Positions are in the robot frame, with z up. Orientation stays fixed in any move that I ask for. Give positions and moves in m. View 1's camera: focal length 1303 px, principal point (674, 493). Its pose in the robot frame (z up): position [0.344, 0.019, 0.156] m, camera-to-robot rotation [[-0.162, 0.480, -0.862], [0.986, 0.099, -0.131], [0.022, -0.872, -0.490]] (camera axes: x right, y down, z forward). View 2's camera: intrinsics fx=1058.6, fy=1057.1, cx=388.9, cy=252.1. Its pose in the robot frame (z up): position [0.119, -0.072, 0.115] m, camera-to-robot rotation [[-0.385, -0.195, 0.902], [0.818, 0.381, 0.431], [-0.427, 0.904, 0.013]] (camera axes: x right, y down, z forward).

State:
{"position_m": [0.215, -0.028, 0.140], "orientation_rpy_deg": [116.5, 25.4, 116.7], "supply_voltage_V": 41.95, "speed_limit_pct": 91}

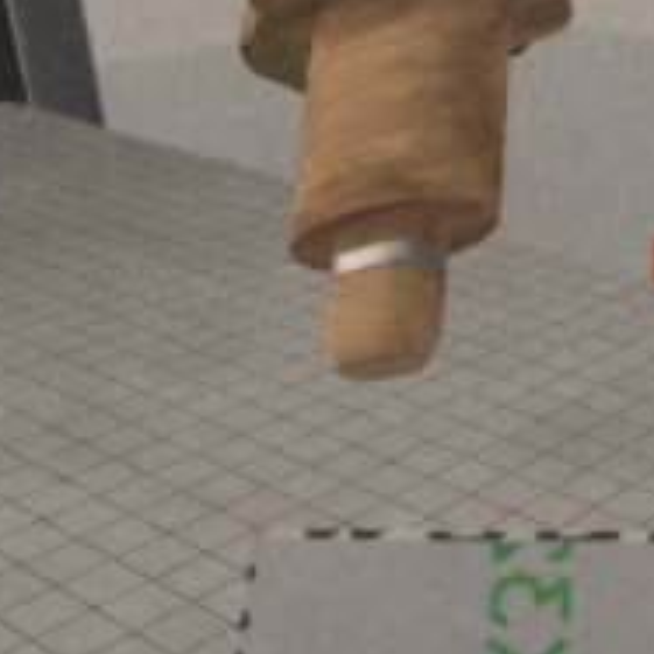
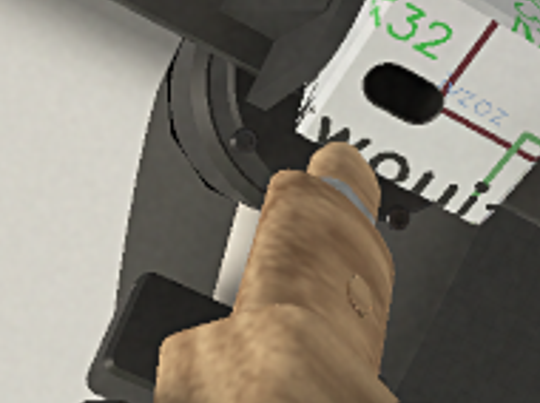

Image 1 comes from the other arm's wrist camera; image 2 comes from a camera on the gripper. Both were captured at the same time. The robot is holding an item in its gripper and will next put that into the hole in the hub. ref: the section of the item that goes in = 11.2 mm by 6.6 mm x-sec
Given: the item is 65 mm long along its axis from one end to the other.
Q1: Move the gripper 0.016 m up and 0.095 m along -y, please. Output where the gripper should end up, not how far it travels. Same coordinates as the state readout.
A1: [0.215, -0.123, 0.156]

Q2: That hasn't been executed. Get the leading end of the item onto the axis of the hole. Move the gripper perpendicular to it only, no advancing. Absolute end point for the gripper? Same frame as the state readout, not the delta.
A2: [0.213, -0.022, 0.139]

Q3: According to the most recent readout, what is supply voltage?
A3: 41.95 V
